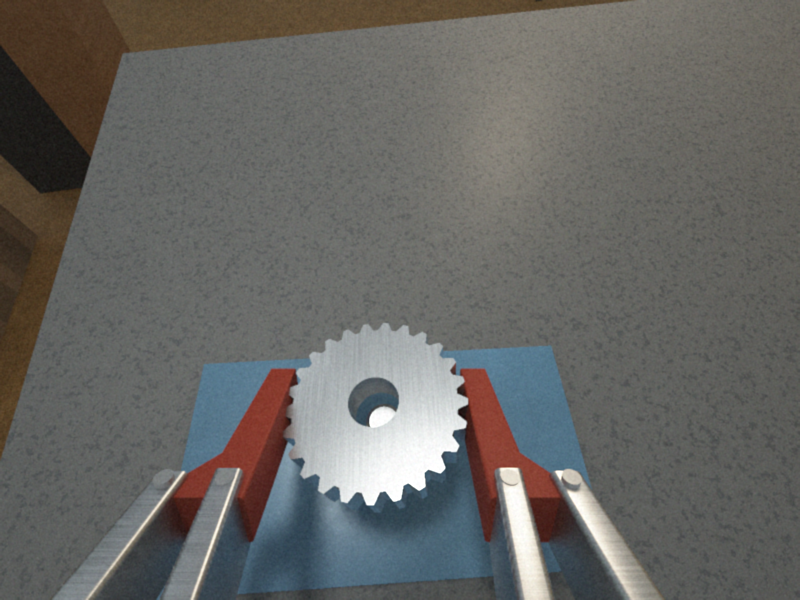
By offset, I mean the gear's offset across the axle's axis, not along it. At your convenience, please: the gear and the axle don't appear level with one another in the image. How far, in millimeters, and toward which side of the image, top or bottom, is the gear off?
Toward the bottom, 1 mm
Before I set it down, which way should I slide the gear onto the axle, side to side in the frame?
Right
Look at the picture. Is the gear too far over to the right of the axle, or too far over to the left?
left
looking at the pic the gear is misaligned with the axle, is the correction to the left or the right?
to the right
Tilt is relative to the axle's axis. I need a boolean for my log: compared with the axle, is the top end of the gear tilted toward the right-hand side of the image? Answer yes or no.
no
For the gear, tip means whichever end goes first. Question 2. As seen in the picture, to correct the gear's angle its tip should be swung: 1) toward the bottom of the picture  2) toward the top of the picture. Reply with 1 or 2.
2
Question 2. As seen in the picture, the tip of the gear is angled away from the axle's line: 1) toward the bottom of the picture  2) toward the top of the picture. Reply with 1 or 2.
1
